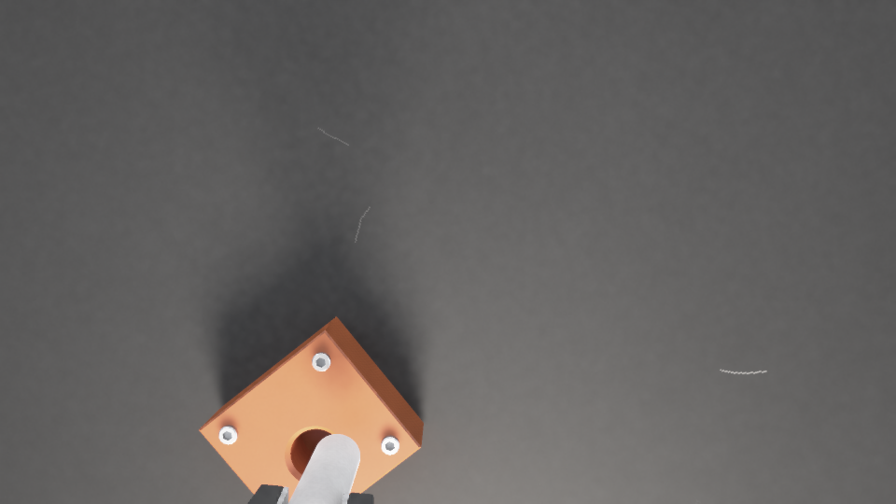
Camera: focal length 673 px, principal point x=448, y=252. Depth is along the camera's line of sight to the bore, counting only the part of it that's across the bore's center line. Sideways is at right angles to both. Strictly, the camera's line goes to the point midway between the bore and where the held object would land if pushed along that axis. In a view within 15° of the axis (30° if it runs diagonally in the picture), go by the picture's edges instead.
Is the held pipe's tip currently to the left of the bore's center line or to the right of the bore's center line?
right

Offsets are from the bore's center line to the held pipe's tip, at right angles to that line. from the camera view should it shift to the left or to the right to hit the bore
to the left

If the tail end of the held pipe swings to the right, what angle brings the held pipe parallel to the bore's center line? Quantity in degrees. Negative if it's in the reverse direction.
0

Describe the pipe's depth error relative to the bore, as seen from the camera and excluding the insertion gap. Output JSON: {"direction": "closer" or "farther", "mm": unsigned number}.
{"direction": "closer", "mm": 8}

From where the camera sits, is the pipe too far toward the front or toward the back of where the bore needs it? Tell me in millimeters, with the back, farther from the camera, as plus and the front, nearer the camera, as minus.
-8 mm

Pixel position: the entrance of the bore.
x=315, y=456

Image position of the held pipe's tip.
x=337, y=456

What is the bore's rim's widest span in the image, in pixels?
53

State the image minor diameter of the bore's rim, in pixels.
50

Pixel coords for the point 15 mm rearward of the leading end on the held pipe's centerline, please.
x=325, y=485

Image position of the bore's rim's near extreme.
x=325, y=432

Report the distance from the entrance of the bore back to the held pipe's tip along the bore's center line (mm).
12

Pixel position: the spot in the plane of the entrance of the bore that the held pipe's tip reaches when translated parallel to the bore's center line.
x=345, y=436

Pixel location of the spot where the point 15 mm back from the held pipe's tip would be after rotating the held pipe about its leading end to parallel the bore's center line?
x=325, y=485

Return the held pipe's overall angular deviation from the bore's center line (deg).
0
